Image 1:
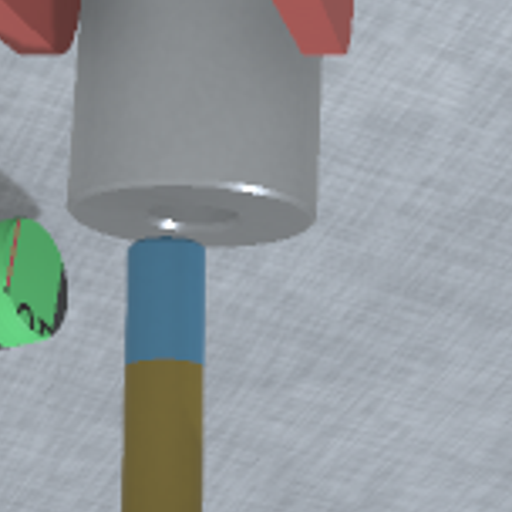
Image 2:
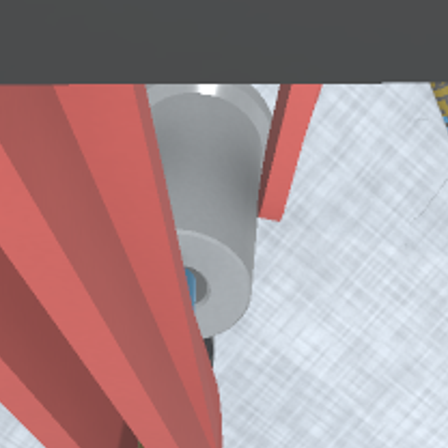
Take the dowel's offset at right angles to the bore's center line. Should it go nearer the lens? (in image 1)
No
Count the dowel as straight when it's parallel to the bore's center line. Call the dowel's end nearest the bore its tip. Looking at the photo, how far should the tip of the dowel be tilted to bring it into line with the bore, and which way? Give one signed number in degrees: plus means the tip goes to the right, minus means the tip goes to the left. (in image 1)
2°
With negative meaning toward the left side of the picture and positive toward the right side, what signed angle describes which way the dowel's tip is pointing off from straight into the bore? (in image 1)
-2°
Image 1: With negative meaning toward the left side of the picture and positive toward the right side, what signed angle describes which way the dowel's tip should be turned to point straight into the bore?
+2°
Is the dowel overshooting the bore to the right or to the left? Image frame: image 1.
left
